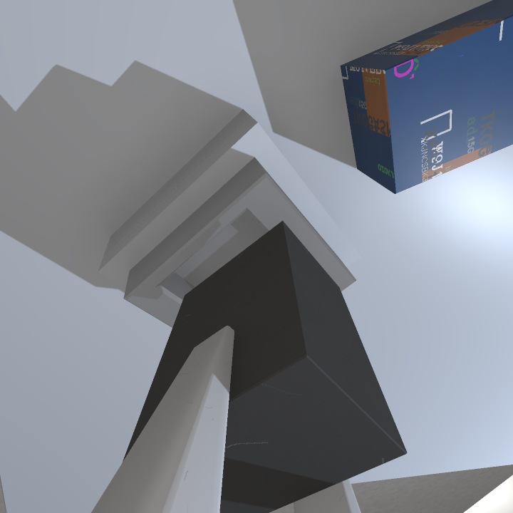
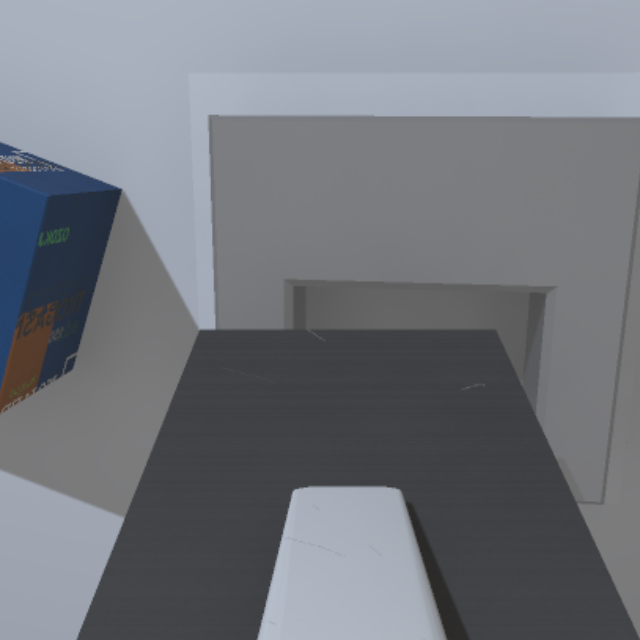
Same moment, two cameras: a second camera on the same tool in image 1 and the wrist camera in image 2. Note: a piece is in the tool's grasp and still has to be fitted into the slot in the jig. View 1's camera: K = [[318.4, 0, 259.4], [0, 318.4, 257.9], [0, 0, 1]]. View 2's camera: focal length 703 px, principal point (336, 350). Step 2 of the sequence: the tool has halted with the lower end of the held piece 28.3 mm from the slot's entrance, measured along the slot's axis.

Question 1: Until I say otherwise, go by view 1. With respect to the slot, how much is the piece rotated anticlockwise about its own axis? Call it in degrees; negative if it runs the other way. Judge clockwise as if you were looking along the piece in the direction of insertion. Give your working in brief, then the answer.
Across its leading end, its midline runs from (216, 322) to (312, 255)
Matched to the slot, that would run from (216, 322) to (312, 255)
So it's rolled about 0°
So: 0
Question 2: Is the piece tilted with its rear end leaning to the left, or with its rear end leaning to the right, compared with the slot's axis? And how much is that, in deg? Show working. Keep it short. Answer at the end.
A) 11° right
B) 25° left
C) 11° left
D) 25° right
Leading end at (261, 291)
50 mm back along its center line: (262, 372)
If it were straight, that would be at (292, 379)
The difference has a component of 27.4 px to the left
At about 2.91 px/mm, that's 27.4 / 2.91 = 9.4 mm
Its rear end leans asin(9.4 / 50) = 11° that way, so its leading end points to the right
So: C
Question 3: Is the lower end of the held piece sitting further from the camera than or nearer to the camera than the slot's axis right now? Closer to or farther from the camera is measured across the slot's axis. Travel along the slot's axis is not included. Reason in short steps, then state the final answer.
View 1: leading end at (261, 291), slot at (231, 275)
View 2: leading end at (346, 419), slot at (413, 381)
Let g be the gap along the axis, d the offset away from view 1's camera, and s the offset to the right in view 1
s ≈ 12.7 mm
In view 1 it looks 10.6 mm out along the axis: 0.6 g + 0.8 d - 0.05 s = 10.6
In view 2 it looks 8.0 mm out along the axis: 0.3 g - 0.82 d - 0.49 s = 8.0
Solving: g = 28.1 mm, d = -7.1 mm
So: nearer
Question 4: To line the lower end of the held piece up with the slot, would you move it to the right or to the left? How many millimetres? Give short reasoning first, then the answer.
Leading end at (261, 291), slot at (231, 275)
Gap along the axis ≈ 28.3 mm
Pushed straight in, it lands at (250, 259)
Its miss has a component of 22.9 px to the right
Scale that way ≈ 1.8 px/mm
Offset = 22.9 / 1.8 = 12.7 mm
So: left, 12.7 mm
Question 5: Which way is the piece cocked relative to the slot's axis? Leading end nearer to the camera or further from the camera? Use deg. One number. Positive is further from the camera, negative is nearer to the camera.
8
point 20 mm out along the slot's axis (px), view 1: (236, 298)
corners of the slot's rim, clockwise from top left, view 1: (160, 287), (246, 212), (297, 264), (219, 326)
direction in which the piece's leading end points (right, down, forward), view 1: [0.00, -0.46, 0.89]
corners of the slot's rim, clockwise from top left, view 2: (291, 287), (548, 294), (532, 472), (292, 460)
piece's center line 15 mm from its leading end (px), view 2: (348, 461)
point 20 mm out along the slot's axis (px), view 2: (414, 408)
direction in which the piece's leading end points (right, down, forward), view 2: [0.00, -0.46, 0.89]
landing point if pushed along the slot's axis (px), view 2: (356, 380)
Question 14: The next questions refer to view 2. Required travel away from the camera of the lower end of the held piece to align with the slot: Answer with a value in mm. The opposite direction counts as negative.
-1.5
